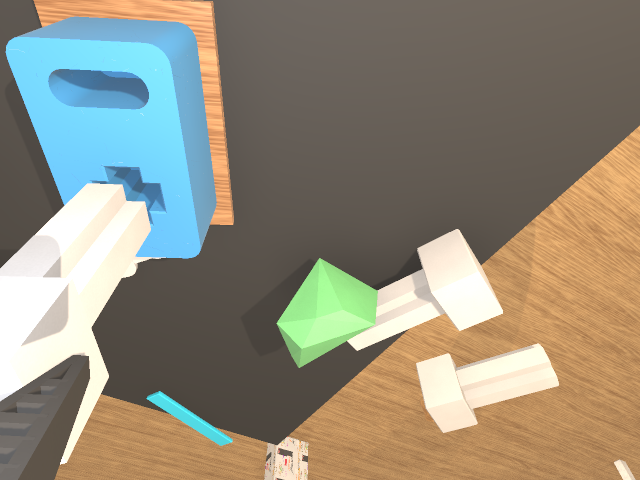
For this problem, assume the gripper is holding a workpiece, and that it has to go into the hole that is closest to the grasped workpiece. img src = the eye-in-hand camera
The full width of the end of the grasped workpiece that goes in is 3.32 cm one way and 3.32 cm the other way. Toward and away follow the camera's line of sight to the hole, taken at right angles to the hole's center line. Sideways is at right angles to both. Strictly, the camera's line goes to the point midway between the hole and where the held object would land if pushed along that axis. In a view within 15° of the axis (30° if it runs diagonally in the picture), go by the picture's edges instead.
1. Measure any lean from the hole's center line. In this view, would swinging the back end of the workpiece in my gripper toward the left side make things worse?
Yes

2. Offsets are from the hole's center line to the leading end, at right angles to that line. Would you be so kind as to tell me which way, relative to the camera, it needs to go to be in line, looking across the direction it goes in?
Away from the camera

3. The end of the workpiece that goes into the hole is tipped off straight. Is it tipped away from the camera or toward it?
away

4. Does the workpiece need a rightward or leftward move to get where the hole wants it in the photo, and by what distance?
Rightward, 1.2 mm

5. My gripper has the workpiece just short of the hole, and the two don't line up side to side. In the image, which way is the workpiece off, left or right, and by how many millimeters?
Left, 1.2 mm
